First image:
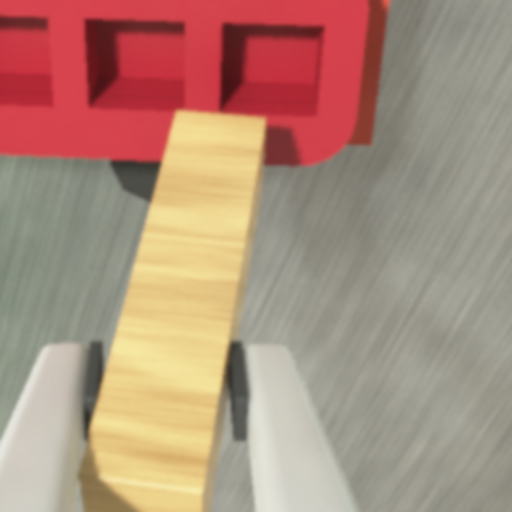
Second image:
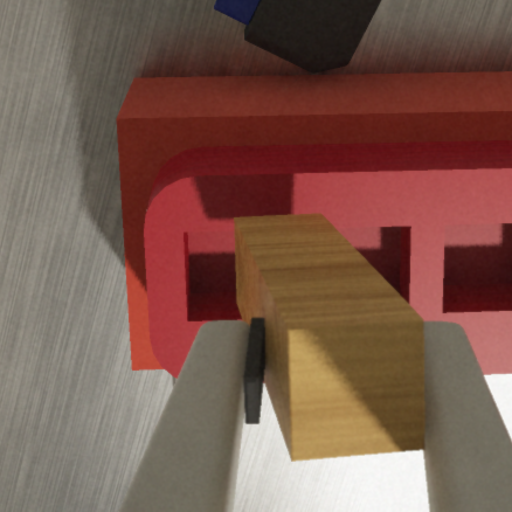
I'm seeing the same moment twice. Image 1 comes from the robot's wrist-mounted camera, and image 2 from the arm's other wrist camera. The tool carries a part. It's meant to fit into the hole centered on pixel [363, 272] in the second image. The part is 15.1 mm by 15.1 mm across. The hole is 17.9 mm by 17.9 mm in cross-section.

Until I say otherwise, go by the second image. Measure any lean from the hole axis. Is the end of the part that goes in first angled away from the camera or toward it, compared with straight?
away
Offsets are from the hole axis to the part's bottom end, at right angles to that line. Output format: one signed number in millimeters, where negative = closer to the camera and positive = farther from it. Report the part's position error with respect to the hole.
-11
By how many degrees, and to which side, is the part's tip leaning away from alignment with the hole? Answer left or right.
7 degrees, left
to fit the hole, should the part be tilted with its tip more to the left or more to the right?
right
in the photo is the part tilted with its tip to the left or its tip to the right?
left
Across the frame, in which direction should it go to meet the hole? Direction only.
right
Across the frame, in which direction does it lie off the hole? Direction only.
left
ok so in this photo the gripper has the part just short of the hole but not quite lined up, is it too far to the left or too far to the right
too far to the left
